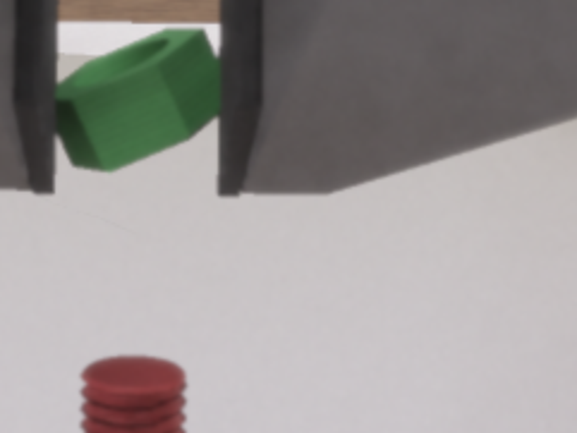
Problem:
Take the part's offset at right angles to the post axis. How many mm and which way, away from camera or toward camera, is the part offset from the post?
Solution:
18.6 mm away from the camera.

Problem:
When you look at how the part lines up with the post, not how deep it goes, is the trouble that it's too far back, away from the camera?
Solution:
Yes

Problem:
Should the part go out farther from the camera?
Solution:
No

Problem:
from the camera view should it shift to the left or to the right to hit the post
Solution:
to the left

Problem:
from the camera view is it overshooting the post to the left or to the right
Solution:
to the right

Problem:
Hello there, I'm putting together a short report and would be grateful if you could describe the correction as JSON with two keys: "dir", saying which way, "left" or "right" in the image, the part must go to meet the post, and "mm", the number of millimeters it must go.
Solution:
{"dir": "left", "mm": 1.0}

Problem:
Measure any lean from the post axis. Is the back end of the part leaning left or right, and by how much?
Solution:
Left, 25°

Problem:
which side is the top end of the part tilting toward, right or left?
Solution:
left
